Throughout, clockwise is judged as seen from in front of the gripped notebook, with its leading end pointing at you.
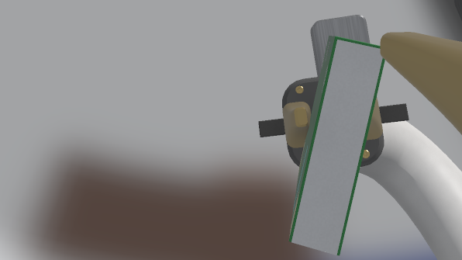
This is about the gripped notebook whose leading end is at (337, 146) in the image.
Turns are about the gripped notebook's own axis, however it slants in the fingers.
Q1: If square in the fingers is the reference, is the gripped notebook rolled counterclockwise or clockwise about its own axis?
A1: clockwise
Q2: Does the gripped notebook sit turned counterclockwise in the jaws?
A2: no
